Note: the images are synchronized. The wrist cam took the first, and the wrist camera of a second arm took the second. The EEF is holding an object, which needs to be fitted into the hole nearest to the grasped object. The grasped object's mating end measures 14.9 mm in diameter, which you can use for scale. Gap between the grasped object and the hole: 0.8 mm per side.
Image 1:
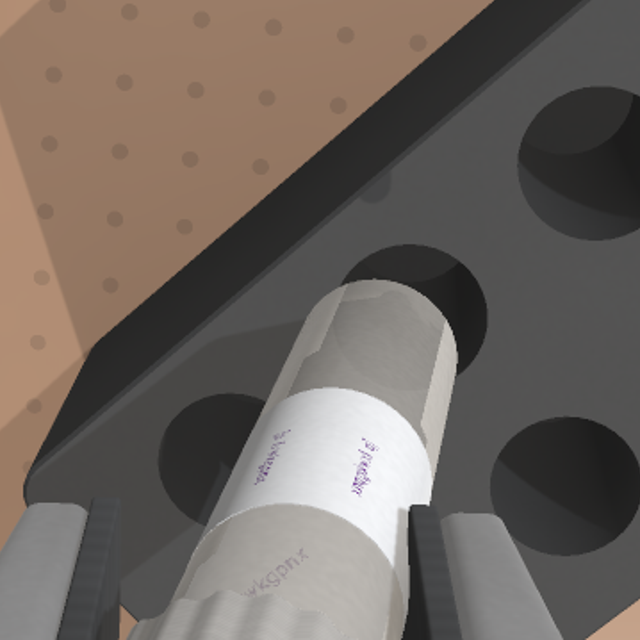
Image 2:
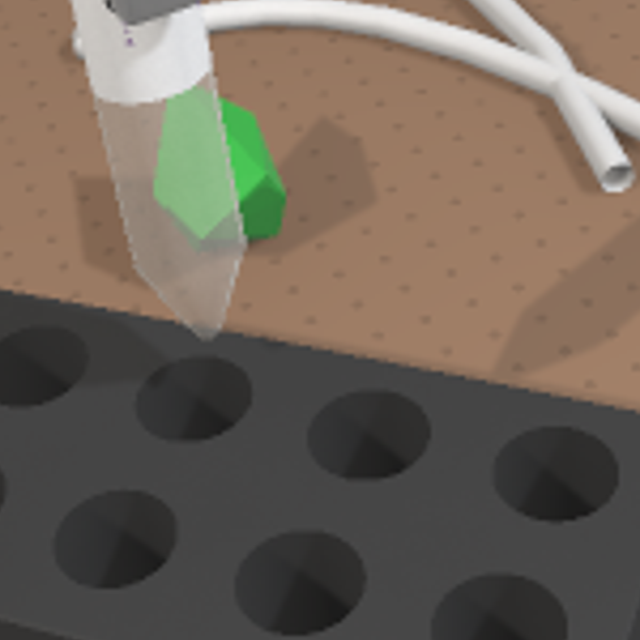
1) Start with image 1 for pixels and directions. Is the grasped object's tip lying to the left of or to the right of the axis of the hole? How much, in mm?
left, 1.8 mm

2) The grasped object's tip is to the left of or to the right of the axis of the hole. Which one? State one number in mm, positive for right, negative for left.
-1.8

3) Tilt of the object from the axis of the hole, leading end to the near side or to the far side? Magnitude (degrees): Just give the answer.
0°

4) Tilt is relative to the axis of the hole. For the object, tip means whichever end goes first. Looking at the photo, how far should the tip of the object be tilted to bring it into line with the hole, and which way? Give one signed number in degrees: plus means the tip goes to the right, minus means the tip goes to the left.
-6°

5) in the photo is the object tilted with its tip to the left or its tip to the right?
right

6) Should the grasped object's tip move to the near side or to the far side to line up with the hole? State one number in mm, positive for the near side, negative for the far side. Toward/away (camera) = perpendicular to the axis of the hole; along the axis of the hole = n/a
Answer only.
-4.4

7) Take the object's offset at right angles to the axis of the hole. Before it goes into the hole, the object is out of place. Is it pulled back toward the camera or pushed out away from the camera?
Pulled back
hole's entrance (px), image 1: (410,318)
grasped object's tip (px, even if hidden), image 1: (393,308)
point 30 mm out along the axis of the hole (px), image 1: (409,433)
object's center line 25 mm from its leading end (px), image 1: (361,402)
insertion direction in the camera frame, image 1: [0.05, -0.25, 0.97]
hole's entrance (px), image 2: (193,398)
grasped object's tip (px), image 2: (207,330)
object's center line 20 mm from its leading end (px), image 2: (180,209)
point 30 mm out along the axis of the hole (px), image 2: (158,232)
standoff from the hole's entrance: 9.2 mm
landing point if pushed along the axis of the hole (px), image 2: (216,378)
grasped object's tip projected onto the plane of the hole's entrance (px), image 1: (394,279)
